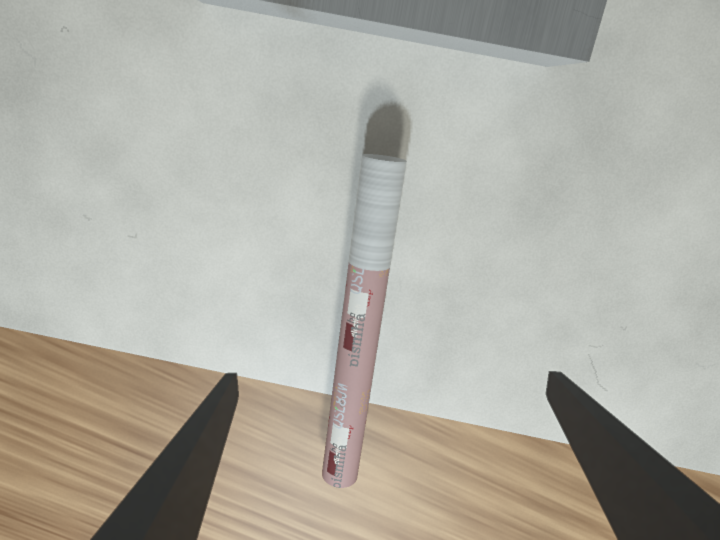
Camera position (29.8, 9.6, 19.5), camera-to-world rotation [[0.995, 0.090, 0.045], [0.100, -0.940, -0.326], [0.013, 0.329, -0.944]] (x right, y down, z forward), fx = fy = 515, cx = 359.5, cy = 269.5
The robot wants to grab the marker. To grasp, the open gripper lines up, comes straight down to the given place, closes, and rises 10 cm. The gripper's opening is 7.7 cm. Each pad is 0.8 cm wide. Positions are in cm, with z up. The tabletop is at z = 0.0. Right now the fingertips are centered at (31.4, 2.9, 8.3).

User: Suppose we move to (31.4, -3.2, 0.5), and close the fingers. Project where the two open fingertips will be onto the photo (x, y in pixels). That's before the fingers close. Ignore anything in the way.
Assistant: (272, 409) and (451, 408)

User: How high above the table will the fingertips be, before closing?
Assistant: 0.5 cm

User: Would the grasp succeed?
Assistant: Yes.

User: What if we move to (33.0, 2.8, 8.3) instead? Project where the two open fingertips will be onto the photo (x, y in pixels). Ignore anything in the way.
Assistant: (302, 391) and (608, 390)

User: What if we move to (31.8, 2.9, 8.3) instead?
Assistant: (253, 385) and (562, 383)

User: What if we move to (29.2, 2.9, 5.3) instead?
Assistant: (185, 324) and (440, 323)

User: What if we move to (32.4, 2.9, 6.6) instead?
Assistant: (285, 353) and (557, 352)

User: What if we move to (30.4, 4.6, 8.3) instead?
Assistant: (196, 316) and (521, 316)
